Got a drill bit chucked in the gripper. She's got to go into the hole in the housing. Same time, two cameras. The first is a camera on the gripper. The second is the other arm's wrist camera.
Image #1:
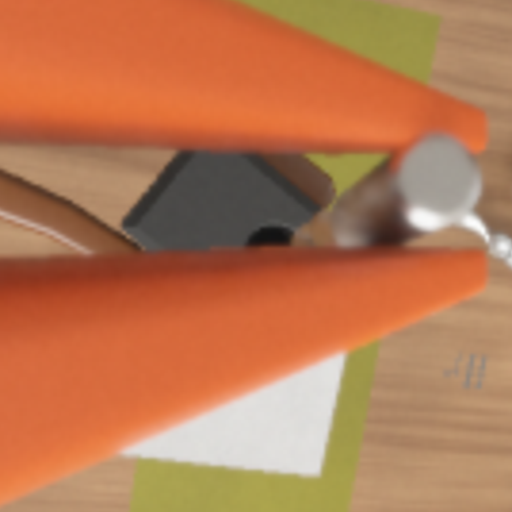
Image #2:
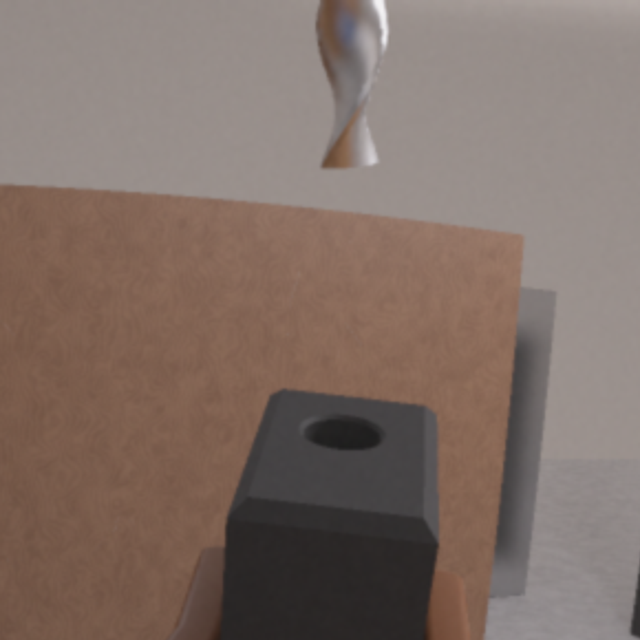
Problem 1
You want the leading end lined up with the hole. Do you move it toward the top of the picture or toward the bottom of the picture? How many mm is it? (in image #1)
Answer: down, 1.3 mm
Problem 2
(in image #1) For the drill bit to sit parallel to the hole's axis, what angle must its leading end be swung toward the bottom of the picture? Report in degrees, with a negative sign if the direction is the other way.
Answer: -6
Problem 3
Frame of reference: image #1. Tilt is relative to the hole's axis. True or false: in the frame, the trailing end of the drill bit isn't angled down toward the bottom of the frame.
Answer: True
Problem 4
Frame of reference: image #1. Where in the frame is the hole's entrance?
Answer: (274, 255)
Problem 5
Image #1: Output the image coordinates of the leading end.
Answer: (313, 252)
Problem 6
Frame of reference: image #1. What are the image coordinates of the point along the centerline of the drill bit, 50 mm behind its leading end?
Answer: (393, 204)
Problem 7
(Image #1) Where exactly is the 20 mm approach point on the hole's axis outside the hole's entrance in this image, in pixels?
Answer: (291, 262)
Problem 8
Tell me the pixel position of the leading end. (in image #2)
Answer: (349, 163)
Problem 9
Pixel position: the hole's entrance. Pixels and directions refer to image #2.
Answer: (342, 431)
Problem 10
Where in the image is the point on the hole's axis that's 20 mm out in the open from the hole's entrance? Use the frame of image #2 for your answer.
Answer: (364, 233)
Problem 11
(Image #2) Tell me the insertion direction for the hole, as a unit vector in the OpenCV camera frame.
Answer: [-0.10, 0.86, 0.51]
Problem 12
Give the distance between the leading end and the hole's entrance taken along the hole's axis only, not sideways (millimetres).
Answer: 26.2 mm
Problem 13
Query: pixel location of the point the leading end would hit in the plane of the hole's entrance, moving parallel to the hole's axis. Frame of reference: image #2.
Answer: (322, 427)
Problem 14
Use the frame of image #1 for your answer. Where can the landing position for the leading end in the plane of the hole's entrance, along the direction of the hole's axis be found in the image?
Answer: (287, 245)
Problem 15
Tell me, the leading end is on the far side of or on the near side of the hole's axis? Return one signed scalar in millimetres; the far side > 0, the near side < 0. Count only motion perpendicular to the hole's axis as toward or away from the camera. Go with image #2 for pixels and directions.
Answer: 0.6
